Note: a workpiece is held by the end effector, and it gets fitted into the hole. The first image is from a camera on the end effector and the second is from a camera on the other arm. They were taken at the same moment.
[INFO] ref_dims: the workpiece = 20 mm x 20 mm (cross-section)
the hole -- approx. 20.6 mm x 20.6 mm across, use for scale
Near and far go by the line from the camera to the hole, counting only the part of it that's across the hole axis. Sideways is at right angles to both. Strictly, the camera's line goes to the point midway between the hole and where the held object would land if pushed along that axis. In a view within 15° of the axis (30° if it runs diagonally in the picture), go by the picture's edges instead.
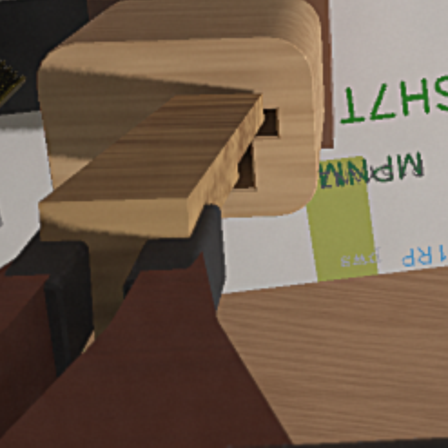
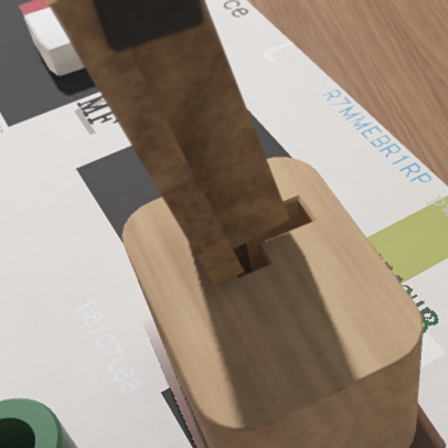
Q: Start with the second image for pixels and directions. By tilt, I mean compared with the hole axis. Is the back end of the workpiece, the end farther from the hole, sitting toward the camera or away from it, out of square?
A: Toward the camera
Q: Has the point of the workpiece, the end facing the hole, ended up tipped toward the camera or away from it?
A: Away from it
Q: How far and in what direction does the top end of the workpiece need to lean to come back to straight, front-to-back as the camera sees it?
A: 4° away from the camera
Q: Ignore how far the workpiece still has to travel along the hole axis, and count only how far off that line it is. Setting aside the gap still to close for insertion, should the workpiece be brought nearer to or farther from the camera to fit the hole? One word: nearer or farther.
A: farther
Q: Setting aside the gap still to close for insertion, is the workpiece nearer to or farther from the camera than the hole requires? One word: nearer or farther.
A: nearer
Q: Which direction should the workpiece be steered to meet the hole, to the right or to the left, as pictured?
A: It should be steered to the right.
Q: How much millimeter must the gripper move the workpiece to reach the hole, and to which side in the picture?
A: 5 mm to the right
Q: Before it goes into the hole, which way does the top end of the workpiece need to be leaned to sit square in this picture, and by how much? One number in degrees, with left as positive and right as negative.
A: -9°
